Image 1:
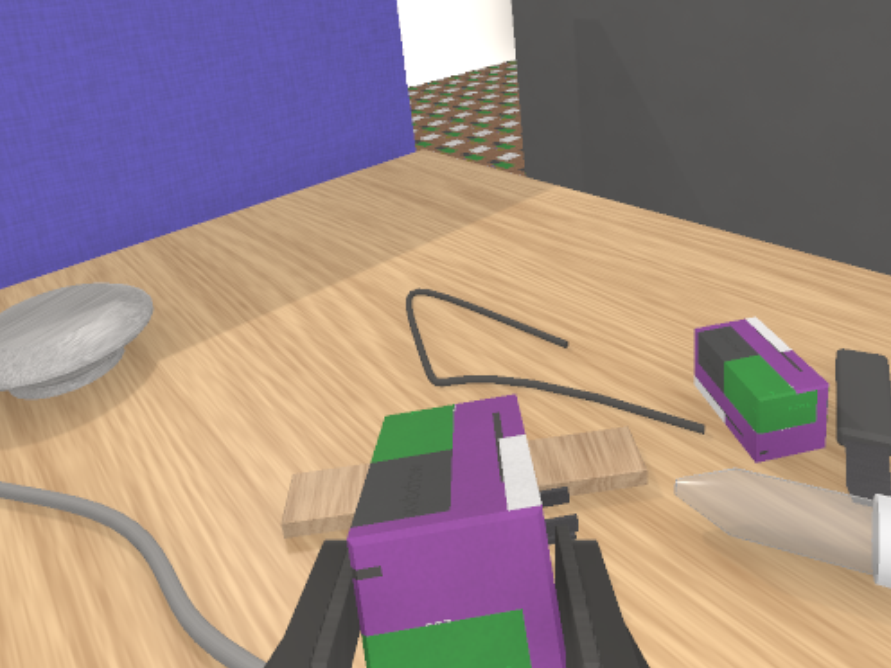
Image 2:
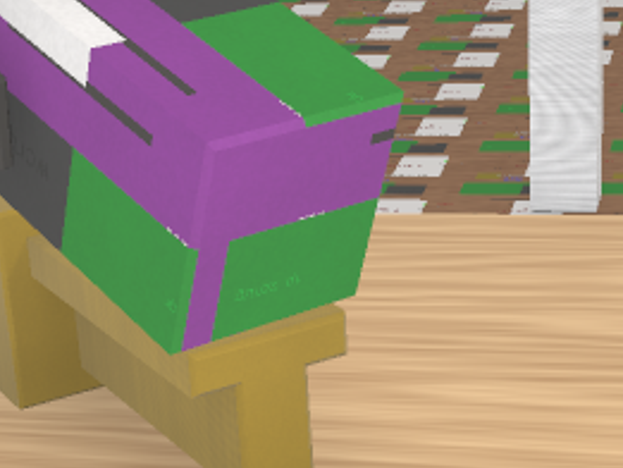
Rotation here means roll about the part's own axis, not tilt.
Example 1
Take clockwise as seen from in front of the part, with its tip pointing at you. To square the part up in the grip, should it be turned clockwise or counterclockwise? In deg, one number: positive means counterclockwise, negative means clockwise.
9

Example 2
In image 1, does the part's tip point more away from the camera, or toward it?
Away

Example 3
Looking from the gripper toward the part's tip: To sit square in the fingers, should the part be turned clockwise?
Yes

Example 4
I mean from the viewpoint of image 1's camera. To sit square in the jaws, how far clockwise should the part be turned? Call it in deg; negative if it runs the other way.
9
